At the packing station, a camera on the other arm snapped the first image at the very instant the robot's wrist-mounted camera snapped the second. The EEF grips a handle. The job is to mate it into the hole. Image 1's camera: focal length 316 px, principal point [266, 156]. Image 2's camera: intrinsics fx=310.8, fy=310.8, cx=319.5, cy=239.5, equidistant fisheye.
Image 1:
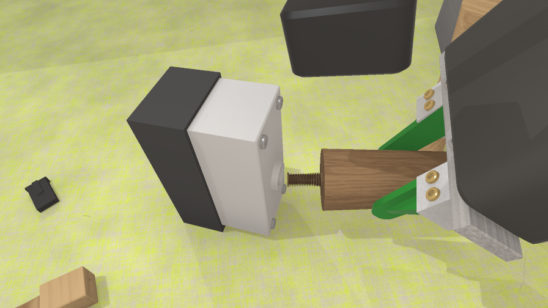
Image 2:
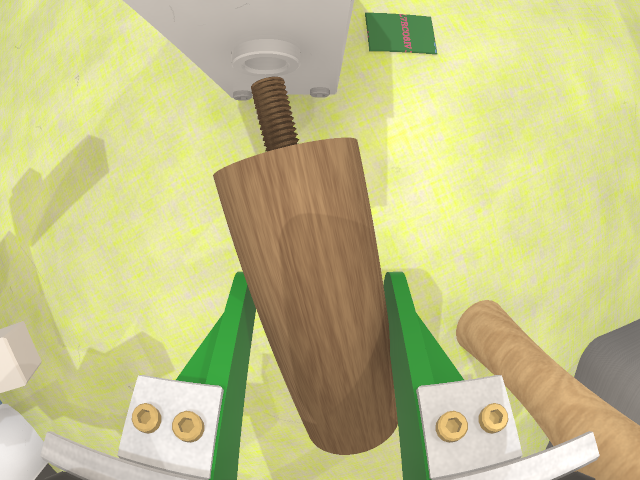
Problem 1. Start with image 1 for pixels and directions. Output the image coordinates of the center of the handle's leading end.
[287, 179]
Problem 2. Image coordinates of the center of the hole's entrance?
[280, 175]
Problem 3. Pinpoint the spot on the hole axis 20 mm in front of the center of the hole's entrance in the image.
[318, 183]
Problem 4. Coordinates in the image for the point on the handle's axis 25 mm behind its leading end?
[335, 179]
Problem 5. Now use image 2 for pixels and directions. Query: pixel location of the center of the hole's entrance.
[265, 66]
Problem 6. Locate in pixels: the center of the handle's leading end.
[267, 83]
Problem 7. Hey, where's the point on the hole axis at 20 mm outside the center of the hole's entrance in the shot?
[264, 153]
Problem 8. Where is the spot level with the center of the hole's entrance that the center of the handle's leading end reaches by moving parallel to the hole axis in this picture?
[267, 69]
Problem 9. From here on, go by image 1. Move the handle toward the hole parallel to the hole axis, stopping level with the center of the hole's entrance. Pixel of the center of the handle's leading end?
[281, 178]
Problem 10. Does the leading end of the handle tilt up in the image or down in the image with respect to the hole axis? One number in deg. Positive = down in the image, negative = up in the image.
11
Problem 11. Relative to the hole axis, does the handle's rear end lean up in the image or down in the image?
up
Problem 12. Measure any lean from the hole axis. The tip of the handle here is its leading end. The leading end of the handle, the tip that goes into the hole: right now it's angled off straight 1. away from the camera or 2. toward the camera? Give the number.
2
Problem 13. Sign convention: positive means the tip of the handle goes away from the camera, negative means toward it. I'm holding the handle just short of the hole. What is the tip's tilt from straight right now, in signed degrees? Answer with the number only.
-7
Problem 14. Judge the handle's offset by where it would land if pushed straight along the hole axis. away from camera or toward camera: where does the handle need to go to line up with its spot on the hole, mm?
toward camera, 1.9 mm
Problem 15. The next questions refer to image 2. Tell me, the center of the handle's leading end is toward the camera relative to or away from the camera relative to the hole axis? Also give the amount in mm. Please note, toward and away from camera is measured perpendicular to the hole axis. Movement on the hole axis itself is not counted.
2.2 mm away
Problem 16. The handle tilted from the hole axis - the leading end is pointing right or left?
left
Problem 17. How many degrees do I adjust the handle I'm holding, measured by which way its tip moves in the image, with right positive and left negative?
13°
